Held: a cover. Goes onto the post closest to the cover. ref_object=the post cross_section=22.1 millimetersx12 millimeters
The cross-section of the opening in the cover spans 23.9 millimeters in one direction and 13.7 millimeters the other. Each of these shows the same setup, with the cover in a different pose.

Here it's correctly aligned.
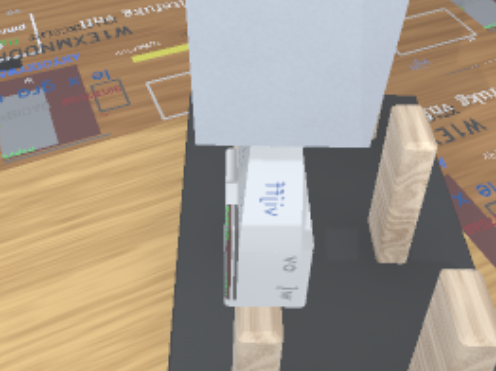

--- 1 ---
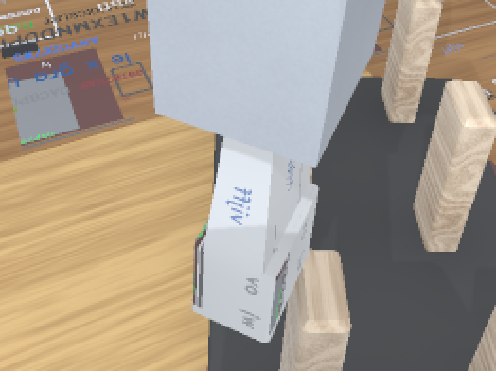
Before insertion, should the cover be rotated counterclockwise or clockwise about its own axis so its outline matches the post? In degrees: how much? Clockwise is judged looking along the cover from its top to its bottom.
Counterclockwise, 24.5°

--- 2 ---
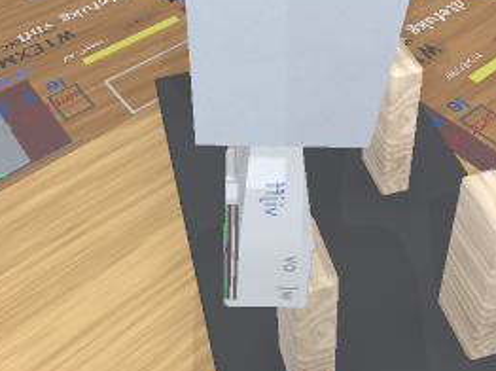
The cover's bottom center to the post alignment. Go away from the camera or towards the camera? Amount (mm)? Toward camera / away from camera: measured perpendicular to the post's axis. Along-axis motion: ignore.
Away, 7 mm
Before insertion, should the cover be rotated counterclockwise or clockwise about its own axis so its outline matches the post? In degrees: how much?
Counterclockwise, 13.4°

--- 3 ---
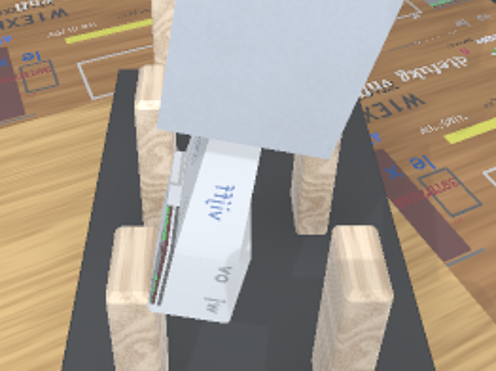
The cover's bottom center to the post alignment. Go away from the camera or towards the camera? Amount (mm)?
Away, 5 mm
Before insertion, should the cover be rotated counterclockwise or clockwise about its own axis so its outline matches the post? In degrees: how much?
Counterclockwise, 3.1°

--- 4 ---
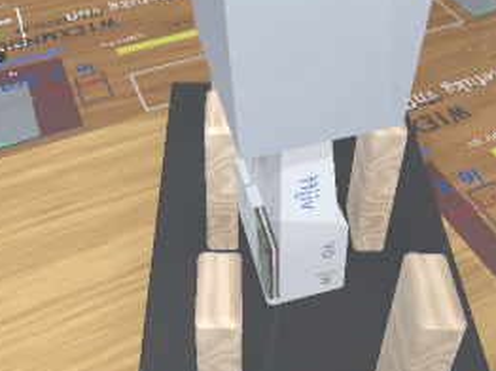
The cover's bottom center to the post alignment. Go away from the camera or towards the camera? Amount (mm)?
Towards, 2 mm
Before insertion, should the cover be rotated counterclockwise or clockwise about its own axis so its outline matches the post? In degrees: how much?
Clockwise, 13.7°

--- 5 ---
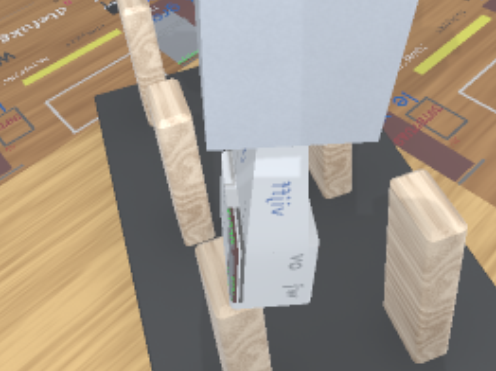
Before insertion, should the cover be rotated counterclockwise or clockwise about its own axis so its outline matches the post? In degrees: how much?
Counterclockwise, 12.1°
